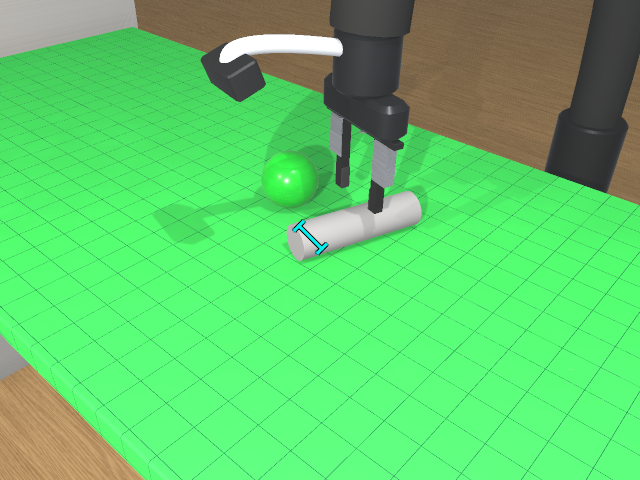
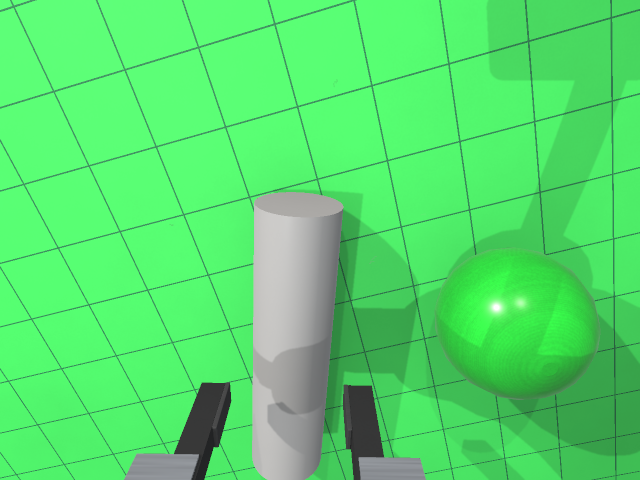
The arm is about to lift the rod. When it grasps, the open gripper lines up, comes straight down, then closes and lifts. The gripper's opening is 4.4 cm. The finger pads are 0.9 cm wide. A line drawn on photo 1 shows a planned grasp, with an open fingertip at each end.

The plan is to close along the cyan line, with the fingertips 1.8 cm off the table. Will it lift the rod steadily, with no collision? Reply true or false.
true
